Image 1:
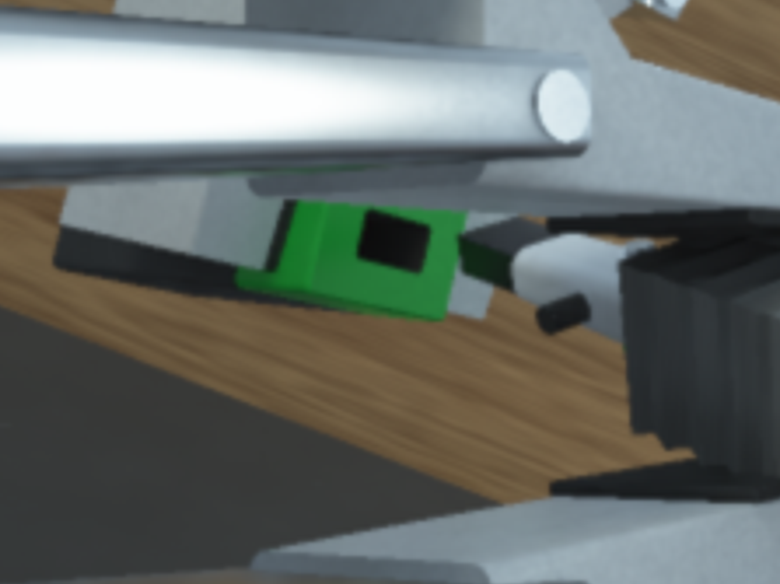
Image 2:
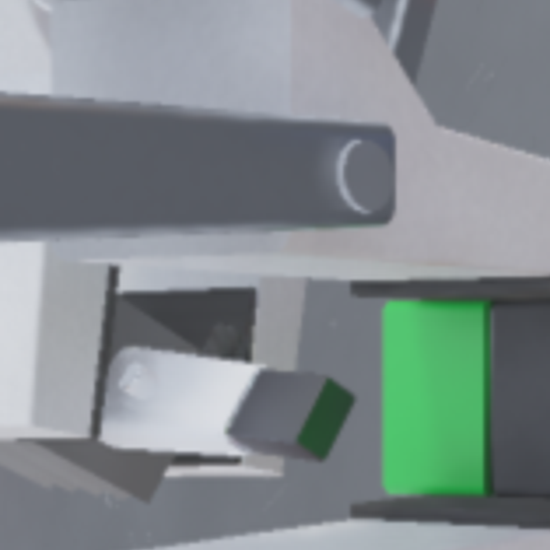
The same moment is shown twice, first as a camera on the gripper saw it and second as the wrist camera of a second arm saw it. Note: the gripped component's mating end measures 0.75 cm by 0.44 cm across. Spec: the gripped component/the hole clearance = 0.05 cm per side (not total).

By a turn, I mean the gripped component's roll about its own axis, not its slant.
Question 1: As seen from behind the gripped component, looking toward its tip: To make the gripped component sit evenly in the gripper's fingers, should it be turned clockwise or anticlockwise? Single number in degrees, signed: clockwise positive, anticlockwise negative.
17.7

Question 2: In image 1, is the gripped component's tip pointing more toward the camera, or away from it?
away

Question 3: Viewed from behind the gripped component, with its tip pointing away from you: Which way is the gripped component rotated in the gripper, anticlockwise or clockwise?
anticlockwise

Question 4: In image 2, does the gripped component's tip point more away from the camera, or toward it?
toward

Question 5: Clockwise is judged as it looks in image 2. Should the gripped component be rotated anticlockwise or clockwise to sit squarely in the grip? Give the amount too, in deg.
anticlockwise, 17.7 deg

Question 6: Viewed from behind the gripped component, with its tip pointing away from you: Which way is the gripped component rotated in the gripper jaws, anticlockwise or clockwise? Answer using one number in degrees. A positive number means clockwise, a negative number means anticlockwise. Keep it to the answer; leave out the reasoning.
-17.7
